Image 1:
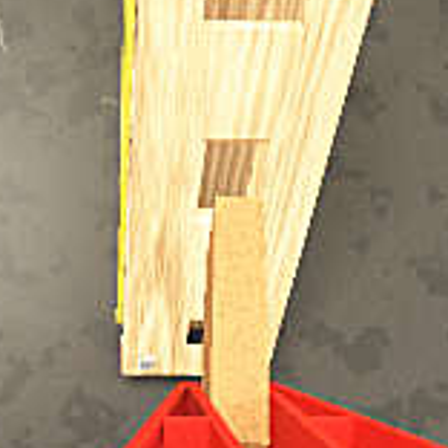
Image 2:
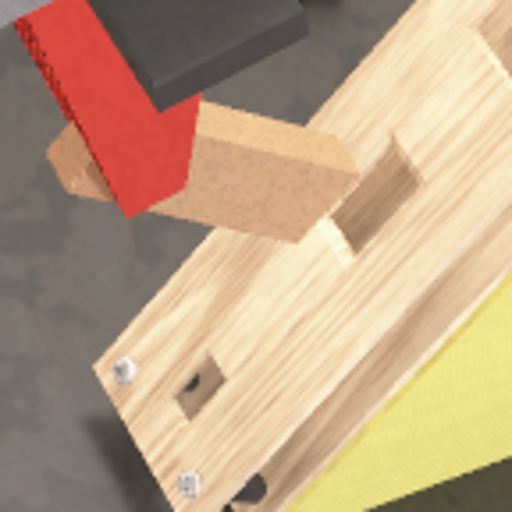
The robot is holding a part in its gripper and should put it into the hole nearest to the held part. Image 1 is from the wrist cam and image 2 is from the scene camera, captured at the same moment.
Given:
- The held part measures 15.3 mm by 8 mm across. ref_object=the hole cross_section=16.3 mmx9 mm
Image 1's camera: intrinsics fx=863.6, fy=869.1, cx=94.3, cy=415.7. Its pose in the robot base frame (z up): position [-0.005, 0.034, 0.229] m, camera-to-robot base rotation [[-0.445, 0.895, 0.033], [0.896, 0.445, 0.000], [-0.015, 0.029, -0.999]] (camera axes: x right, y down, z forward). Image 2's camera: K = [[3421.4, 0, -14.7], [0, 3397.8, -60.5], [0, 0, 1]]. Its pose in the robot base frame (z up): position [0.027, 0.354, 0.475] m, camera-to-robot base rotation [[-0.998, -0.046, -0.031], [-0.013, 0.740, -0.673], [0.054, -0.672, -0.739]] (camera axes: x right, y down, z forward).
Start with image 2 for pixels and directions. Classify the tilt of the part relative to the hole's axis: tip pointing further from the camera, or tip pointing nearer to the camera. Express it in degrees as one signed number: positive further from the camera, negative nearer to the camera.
-2.6
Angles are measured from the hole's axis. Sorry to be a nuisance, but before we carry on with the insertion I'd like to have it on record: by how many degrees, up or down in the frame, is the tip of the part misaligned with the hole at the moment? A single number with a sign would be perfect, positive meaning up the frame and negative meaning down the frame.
-3.1°
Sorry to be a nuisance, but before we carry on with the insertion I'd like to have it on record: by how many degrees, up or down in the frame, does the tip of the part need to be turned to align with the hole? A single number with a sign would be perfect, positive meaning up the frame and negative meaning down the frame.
+3.1°
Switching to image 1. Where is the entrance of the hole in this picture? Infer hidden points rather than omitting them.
(226, 183)
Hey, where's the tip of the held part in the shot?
(233, 231)
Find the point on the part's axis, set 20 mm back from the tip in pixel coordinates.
(233, 321)
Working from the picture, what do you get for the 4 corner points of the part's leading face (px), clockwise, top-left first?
(215, 195), (264, 198), (250, 264), (205, 260)
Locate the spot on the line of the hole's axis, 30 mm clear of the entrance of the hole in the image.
(237, 313)
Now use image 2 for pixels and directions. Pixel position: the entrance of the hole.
(367, 200)
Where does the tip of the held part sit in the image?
(317, 190)
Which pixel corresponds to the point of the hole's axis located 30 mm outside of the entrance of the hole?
(234, 178)
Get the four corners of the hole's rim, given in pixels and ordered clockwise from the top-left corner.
(386, 141), (415, 185), (349, 258), (321, 214)
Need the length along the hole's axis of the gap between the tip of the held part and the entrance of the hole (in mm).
12.5
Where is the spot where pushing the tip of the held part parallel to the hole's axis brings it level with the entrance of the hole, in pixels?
(372, 199)
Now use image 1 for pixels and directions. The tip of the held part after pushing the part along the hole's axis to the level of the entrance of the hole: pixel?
(229, 180)
